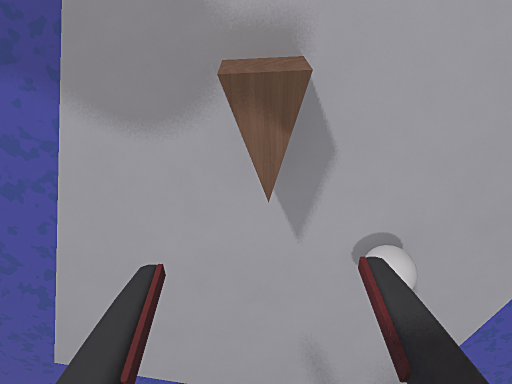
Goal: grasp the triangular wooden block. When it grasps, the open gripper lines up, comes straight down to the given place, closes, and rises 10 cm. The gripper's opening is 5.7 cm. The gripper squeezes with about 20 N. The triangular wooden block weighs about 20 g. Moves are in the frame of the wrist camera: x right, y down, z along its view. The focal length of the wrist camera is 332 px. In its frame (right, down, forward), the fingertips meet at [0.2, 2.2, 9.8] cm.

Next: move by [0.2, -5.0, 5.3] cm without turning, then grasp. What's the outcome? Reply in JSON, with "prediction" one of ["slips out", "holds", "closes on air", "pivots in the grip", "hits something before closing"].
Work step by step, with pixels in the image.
Open fingertips: [200, 132] and [325, 127]
Their height above the table: 2.1 cm
Way in: clear.
The fingers overlap it by 0.6 cm from their tips.
Width at the pads: 2.2 cm
Once gripped, the pads press on it about 15° from head-on.
Weight: about 20 g
Center of mass: [265, 111], 0.6 cm horizontally from the middle of where it's gripped
The pads can hold that.
Answer: {"prediction": "holds"}
